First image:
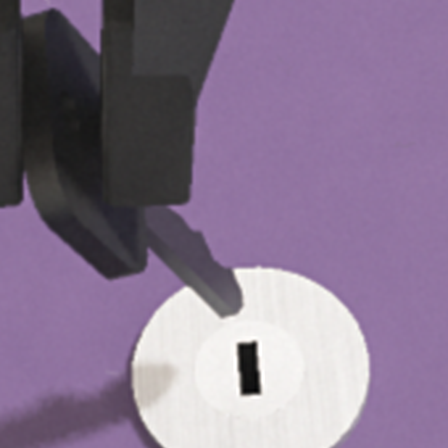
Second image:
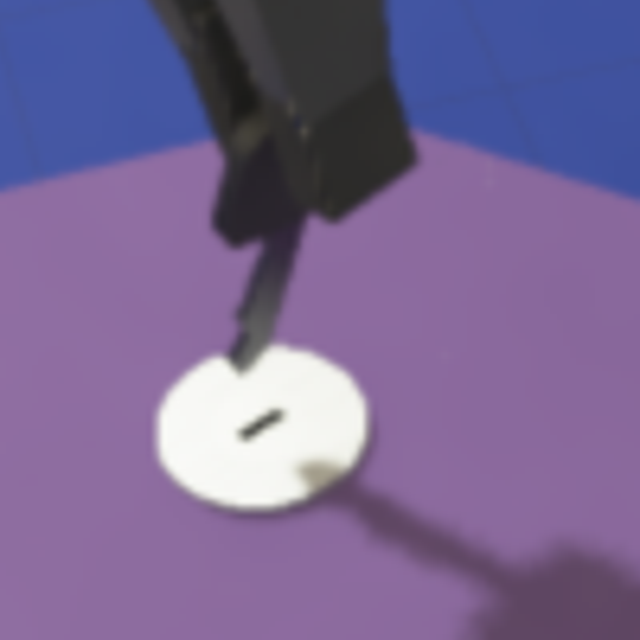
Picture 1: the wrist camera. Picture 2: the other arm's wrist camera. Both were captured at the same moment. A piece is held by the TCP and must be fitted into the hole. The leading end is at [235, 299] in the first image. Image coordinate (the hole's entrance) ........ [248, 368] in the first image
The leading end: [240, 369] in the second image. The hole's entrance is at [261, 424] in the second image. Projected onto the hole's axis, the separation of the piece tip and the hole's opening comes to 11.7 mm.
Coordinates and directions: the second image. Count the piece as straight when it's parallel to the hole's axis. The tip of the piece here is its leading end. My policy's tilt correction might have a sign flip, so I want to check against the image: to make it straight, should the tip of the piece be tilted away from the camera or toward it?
The tip should be tilted toward the camera.
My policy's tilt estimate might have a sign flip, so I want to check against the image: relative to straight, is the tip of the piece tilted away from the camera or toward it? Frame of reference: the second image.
The tip is tilted away from the camera.
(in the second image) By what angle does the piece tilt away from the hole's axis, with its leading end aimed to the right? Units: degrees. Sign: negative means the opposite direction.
-14.2
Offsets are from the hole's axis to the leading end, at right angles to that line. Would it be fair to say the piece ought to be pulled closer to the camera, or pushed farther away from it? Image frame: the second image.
pushed
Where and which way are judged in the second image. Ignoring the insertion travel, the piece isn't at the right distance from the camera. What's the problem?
It's too close to the camera.
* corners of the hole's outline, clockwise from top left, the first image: [235, 342], [257, 340], [262, 395], [239, 397]
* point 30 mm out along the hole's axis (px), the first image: [215, 221]
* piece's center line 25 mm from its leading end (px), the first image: [147, 210]
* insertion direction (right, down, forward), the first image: [0.21, 0.61, 0.77]
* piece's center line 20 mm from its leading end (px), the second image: [268, 269]
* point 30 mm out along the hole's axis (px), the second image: [239, 257]
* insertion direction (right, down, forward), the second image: [0.11, 0.69, 0.72]
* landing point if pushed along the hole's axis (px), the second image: [248, 432]
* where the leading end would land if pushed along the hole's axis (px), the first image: [247, 353]
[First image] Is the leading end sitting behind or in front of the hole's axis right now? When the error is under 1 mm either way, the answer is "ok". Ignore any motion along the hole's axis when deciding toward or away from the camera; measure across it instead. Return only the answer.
behind
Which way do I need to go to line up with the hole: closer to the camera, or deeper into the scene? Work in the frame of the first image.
Closer to the camera.
